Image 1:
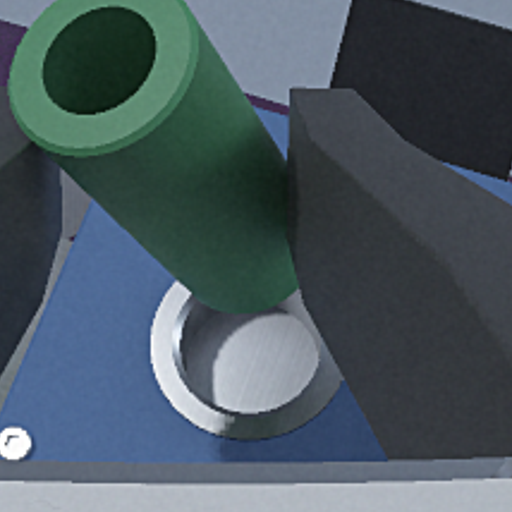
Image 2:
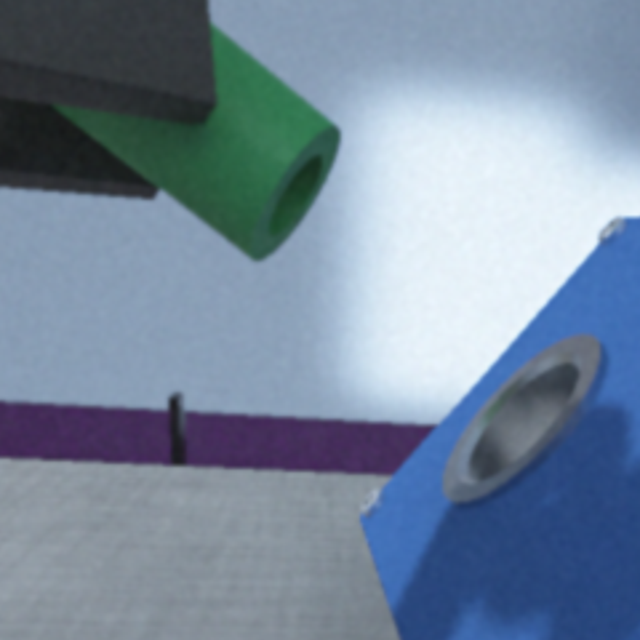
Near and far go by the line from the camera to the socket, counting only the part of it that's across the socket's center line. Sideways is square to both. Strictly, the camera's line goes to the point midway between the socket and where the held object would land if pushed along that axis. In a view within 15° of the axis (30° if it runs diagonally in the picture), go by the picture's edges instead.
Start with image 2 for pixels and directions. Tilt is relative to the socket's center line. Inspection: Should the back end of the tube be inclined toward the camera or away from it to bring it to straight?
The back end should be inclined 14° toward the camera.

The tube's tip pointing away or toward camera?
toward

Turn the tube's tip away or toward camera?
away

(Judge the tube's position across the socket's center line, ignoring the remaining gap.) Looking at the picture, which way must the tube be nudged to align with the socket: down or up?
Down

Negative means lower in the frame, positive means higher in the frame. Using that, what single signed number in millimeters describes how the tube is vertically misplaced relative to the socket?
+1.0 mm

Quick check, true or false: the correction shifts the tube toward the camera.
False

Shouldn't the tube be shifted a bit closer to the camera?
No

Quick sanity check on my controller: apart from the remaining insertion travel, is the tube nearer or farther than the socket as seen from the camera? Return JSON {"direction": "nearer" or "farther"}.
{"direction": "nearer"}

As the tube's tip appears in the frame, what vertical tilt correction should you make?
Tip tilted down

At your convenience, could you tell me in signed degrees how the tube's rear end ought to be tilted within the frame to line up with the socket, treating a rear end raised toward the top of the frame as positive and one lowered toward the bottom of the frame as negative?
+6°

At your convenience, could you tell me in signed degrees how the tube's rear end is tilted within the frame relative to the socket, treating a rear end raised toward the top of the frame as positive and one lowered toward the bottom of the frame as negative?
-6°
